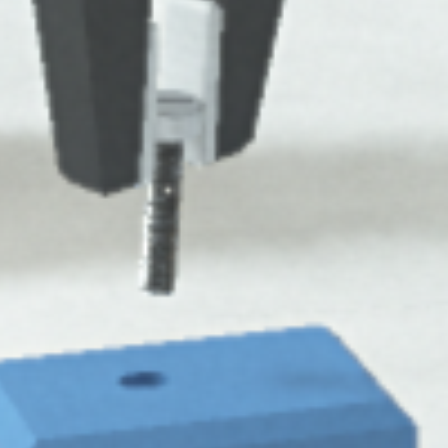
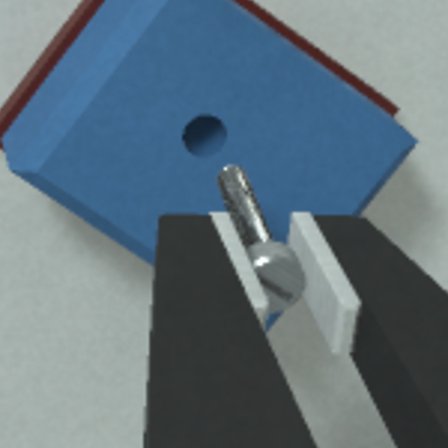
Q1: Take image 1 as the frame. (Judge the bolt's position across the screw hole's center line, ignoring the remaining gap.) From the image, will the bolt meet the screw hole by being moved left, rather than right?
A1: Yes
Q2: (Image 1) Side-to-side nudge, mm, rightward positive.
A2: -2 mm
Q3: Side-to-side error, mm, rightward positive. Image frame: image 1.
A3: 2 mm
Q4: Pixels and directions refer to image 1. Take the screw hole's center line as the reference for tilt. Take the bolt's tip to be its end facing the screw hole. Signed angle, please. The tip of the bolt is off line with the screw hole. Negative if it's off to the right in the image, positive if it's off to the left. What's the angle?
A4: 6°
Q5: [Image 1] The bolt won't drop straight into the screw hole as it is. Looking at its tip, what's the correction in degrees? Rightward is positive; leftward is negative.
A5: +6°
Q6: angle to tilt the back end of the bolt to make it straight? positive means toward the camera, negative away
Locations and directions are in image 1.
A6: -8°
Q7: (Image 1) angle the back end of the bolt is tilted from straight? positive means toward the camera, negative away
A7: +8°
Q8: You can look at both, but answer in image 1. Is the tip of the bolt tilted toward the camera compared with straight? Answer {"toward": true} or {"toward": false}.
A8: {"toward": false}
